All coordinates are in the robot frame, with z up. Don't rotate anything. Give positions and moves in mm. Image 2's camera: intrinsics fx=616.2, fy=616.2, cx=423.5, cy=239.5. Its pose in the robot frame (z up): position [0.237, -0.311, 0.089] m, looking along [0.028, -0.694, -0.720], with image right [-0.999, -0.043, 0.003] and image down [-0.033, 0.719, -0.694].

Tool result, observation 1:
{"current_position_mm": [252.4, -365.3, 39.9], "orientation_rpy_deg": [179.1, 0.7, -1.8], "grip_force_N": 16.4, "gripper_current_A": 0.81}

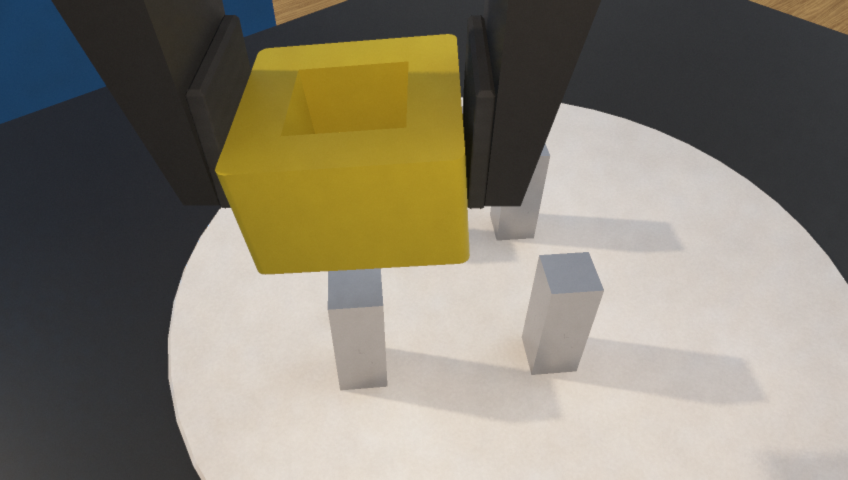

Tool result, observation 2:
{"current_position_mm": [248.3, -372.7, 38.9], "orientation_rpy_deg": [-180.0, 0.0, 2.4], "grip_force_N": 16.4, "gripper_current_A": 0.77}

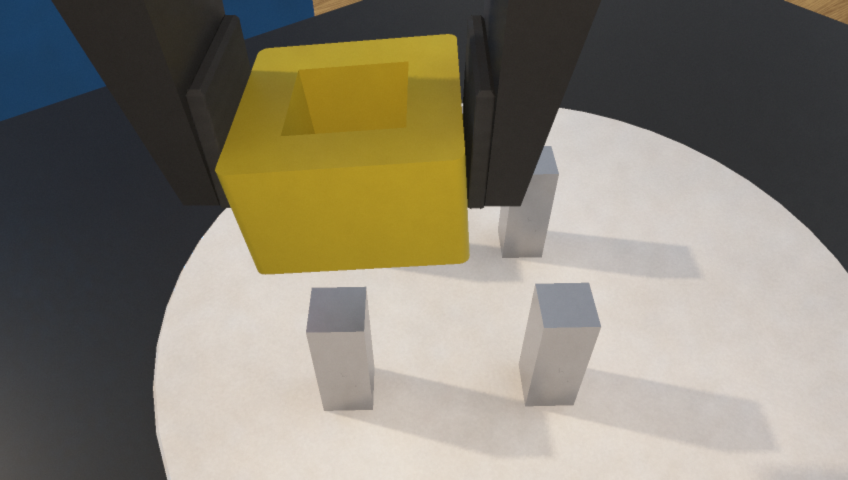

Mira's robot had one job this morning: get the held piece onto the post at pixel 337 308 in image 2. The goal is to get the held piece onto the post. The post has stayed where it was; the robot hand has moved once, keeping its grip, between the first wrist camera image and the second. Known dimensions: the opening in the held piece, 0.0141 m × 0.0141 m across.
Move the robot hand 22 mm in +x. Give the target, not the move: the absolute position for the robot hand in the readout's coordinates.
[270.3, -372.7, 38.9]

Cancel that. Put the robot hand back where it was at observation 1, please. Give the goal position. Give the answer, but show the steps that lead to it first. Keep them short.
Now at [248.3, -372.7, 38.9]
Move by [4.1, 7.4, 1.0]
x: 248.3 + 4.1 = 252.4
y: -372.7 + 7.4 = -365.3
z: 38.9 + 1.0 = 39.9
=> [252.4, -365.3, 39.9]
